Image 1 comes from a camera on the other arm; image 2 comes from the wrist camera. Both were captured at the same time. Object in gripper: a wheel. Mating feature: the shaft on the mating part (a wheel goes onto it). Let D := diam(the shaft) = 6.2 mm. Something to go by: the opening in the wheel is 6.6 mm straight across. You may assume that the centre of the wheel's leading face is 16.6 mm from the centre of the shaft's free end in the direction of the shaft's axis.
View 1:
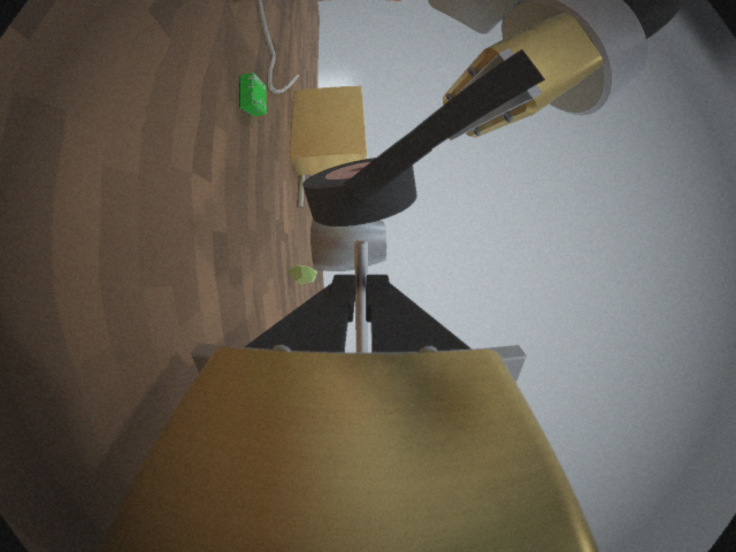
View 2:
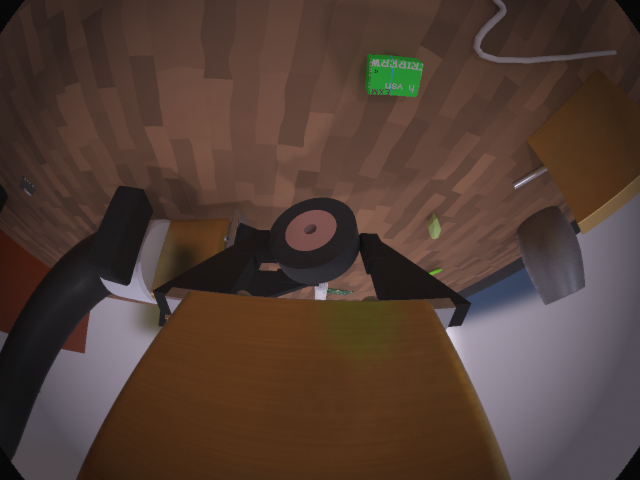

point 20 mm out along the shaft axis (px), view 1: (360, 196)
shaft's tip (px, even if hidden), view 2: (323, 256)

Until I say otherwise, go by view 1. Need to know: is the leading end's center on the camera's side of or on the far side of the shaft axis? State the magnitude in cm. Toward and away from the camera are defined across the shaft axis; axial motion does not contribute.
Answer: camera's side, 0.3 cm

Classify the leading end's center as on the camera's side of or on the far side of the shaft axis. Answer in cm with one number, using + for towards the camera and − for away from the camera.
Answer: 0.3

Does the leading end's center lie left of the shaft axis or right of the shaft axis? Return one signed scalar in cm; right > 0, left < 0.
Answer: 0.2

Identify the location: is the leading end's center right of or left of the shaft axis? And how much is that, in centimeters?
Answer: right, 0.2 cm
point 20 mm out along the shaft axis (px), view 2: (324, 242)

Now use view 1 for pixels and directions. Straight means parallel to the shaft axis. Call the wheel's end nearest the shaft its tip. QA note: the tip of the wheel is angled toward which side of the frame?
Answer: Right

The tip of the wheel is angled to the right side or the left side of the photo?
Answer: It is angled to the right side.
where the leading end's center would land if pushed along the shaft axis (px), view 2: (318, 258)

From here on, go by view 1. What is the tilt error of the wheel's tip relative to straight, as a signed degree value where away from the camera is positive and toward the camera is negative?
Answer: +16°
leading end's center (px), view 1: (364, 204)
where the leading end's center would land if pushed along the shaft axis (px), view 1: (364, 241)
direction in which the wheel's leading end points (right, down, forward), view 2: [0.25, 0.61, 0.75]
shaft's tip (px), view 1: (360, 240)
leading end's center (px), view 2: (318, 247)

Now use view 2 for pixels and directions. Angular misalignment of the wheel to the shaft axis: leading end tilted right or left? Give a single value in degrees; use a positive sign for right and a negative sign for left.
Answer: 16

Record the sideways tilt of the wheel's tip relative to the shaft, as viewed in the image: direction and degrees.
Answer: Right, 16°
